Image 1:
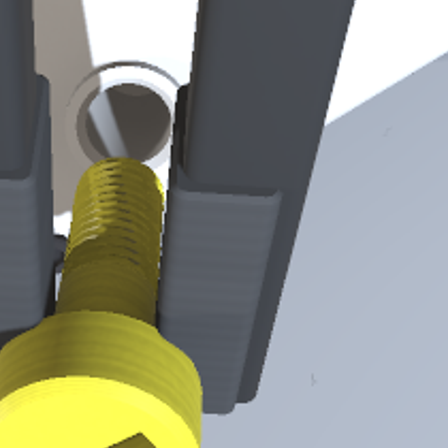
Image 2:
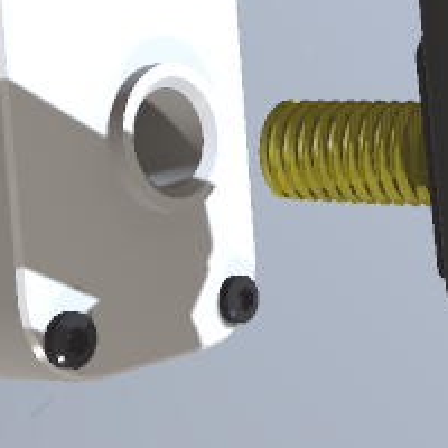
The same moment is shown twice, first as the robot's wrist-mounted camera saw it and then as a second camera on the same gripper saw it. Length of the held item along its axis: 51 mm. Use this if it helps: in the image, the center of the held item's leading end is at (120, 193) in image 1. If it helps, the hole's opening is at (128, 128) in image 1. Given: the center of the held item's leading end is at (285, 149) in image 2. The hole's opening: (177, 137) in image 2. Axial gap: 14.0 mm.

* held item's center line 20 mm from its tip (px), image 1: (109, 283)
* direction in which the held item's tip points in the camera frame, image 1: [0.10, -0.65, 0.75]
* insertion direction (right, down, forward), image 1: [0.09, -0.56, 0.82]
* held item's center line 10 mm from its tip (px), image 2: (360, 151)
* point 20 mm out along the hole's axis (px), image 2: (312, 128)
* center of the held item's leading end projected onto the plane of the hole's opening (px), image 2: (192, 155)
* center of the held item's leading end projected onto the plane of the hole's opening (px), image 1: (125, 150)
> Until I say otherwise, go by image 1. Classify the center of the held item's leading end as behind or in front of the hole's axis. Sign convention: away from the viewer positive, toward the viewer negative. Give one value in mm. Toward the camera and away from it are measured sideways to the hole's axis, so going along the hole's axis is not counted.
3
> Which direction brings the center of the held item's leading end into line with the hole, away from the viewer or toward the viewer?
toward
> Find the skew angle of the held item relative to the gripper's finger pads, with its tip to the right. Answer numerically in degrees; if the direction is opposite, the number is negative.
0.5
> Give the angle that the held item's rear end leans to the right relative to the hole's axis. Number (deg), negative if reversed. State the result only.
-0.1
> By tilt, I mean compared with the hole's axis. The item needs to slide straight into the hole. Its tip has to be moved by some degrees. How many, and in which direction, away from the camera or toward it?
6.4 degrees, away from the camera.
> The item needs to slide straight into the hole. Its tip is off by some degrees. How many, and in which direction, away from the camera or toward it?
6.4 degrees, toward the camera.
